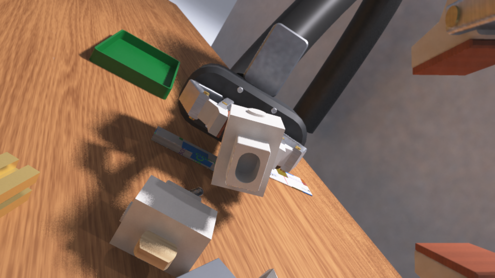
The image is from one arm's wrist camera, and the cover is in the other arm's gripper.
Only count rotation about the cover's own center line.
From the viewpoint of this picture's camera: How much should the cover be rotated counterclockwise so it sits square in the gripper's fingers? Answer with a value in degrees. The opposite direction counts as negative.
-16
